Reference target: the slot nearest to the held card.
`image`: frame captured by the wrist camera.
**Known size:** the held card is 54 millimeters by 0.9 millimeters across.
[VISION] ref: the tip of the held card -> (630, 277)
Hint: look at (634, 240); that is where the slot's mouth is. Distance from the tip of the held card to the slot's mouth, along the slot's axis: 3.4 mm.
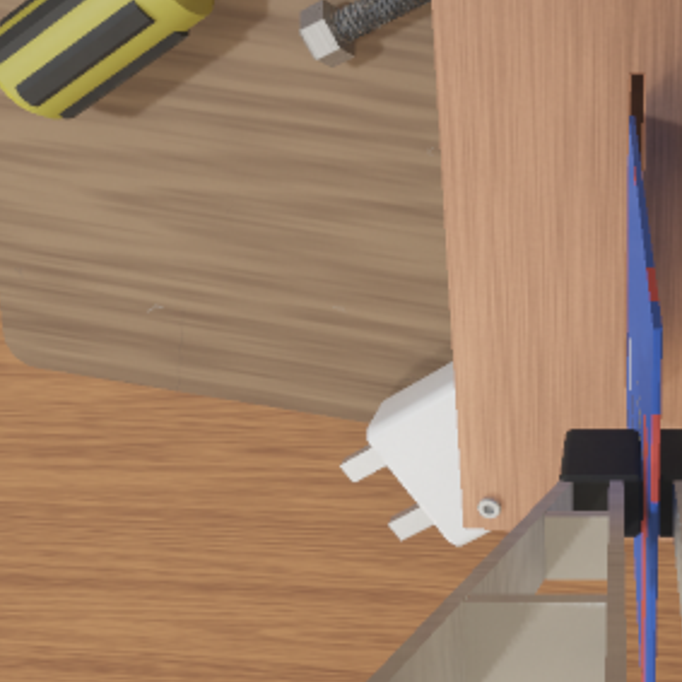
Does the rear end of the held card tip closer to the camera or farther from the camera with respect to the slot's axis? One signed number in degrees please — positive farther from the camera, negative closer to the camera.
-3
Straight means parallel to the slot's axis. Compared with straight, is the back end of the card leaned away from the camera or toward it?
Toward the camera
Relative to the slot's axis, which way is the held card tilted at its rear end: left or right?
right
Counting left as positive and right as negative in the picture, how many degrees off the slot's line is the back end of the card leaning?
-6°
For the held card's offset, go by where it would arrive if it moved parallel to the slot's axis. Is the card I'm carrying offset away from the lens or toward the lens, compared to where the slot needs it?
It's offset away from the lens.
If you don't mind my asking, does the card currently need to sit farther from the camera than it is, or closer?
closer
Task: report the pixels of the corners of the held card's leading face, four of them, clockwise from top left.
(628, 124), (634, 124), (631, 413), (626, 413)
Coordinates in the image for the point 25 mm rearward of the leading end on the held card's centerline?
(635, 336)
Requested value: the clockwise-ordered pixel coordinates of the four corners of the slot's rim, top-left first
(630, 77), (643, 77), (637, 385), (626, 384)
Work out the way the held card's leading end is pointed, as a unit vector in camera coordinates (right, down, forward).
[-0.02, -0.45, 0.89]
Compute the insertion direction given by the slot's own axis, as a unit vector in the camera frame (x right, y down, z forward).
[0.10, -0.47, 0.88]
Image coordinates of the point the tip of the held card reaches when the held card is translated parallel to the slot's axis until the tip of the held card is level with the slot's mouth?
(632, 269)
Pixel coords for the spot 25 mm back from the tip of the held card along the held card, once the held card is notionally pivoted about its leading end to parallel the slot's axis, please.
(615, 340)
